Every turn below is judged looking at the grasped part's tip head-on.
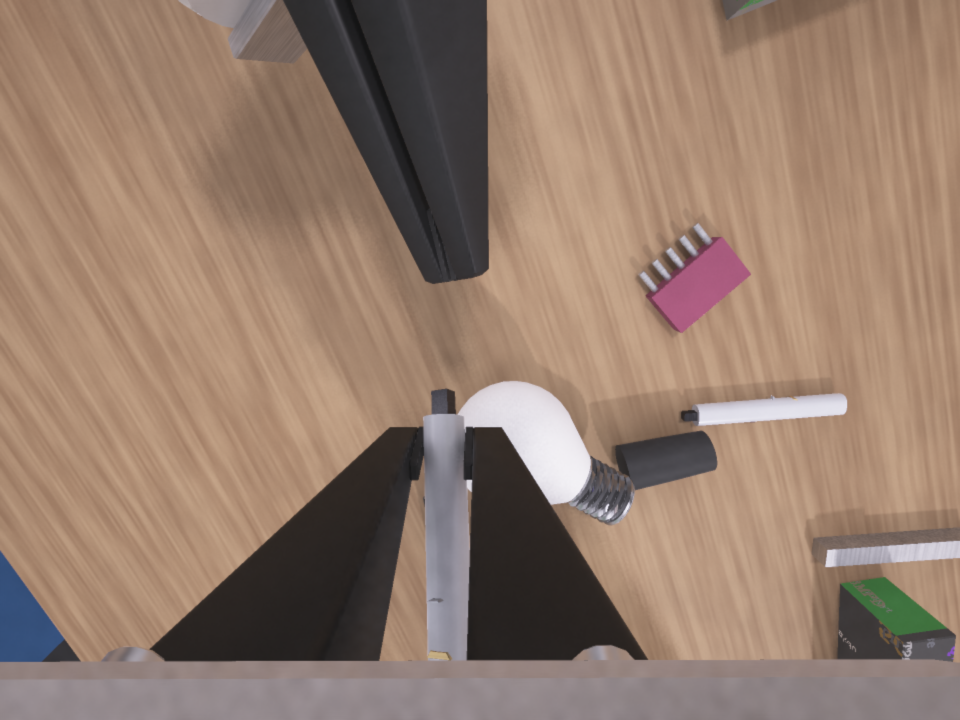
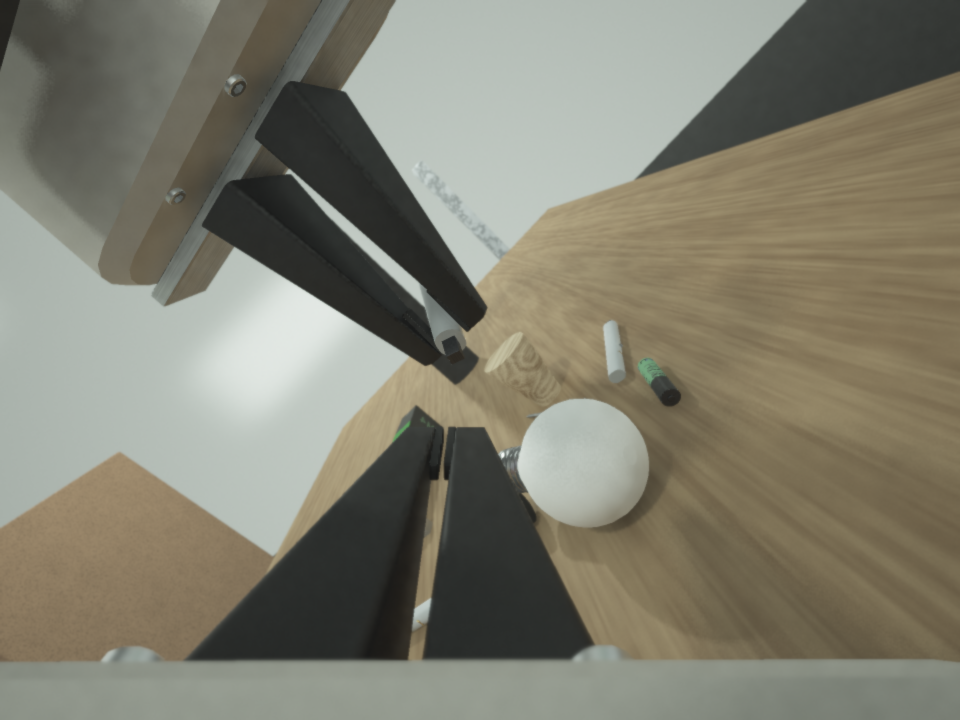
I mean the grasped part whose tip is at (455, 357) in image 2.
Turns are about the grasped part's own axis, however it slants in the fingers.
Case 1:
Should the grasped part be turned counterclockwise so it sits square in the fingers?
Yes
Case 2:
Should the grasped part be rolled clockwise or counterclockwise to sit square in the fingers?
Counterclockwise
